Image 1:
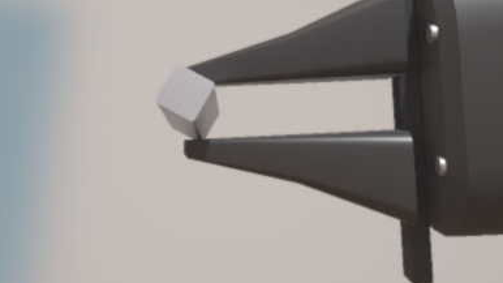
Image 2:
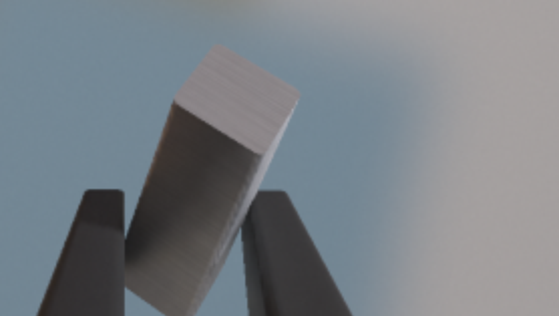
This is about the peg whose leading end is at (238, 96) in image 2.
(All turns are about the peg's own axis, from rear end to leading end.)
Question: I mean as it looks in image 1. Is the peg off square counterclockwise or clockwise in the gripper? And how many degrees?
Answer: clockwise, 31.3 degrees
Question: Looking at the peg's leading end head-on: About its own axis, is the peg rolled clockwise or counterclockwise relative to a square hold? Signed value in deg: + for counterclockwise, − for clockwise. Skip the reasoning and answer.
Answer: -31.3
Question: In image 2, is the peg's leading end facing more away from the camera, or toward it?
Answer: toward
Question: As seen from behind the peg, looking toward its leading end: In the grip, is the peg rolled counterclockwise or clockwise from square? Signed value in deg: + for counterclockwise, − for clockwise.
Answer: 31.3
